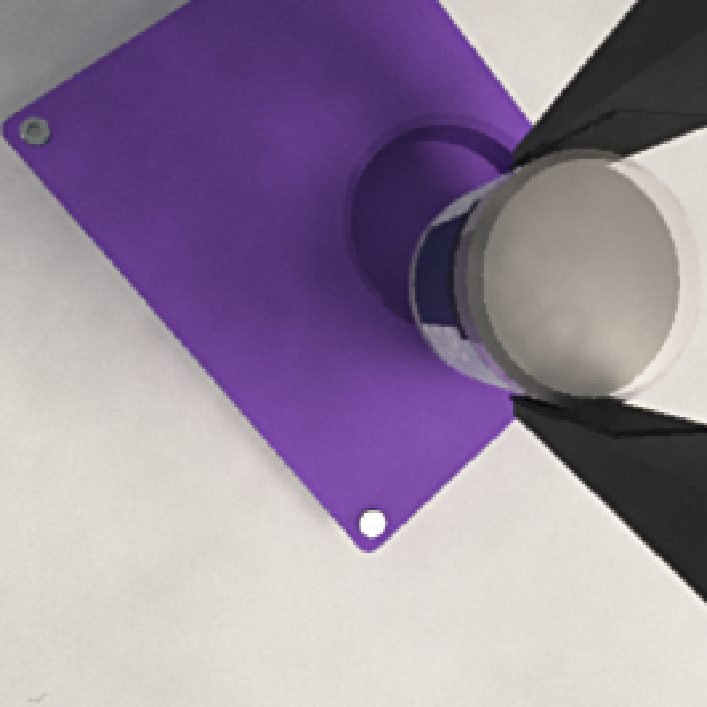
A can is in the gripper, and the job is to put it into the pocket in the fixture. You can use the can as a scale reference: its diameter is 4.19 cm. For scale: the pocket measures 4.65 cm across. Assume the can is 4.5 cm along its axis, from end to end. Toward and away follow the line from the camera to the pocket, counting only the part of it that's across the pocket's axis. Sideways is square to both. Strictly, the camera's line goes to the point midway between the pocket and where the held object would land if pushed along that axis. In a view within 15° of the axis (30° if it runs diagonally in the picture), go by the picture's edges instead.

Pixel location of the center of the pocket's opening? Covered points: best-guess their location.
(453, 222)

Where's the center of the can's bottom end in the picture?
(500, 286)

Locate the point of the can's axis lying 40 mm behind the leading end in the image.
(583, 279)

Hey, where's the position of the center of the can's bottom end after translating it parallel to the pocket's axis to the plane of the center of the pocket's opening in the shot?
(489, 289)

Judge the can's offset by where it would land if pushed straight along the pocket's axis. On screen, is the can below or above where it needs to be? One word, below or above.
below

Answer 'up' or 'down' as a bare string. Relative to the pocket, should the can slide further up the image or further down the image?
up

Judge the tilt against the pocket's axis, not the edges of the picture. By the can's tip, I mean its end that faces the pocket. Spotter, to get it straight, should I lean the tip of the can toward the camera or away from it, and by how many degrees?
Toward the camera, 1.7°

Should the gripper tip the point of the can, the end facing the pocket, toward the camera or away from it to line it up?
Toward the camera

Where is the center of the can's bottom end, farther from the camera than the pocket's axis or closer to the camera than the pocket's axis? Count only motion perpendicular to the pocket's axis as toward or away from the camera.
farther

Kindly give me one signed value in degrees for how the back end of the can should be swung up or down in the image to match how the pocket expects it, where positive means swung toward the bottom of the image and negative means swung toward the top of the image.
-3.5°
